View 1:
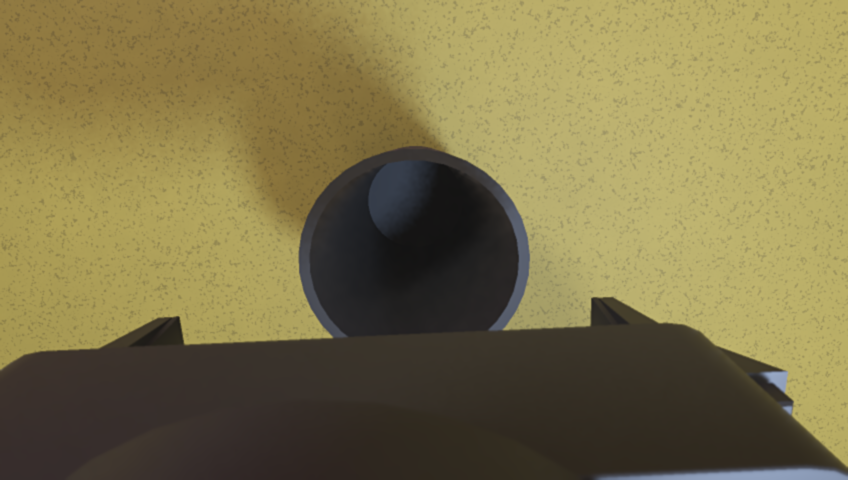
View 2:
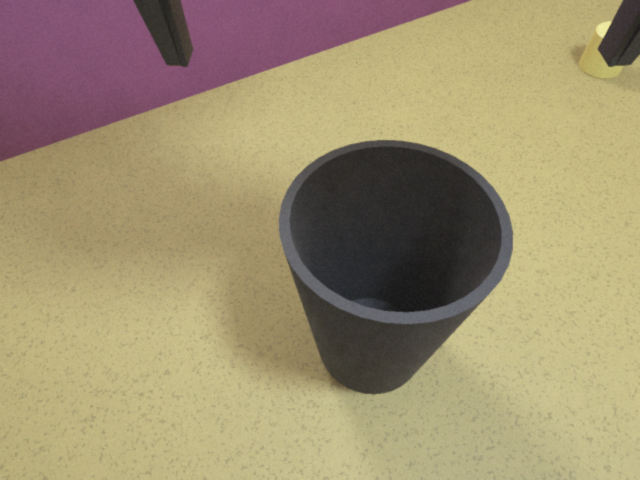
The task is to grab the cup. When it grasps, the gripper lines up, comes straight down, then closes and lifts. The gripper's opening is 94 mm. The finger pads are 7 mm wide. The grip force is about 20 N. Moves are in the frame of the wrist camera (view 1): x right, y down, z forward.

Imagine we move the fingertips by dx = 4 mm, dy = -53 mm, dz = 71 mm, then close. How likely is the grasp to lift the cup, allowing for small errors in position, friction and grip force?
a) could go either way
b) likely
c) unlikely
c

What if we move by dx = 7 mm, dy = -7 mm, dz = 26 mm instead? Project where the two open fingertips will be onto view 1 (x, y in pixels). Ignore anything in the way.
[247, 289] and [590, 273]

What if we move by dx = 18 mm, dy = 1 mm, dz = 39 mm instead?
[298, 313] and [614, 298]

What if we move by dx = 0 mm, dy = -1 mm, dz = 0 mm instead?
[182, 325] and [590, 307]

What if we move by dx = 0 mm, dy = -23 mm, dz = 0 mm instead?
[182, 229] and [590, 211]

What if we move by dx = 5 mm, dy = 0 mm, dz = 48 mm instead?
[260, 306] and [561, 292]

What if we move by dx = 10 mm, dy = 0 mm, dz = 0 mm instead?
[225, 329] and [633, 311]

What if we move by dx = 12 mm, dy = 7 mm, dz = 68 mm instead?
[297, 319] and [569, 307]

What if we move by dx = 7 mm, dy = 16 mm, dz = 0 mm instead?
[211, 397] and [619, 379]
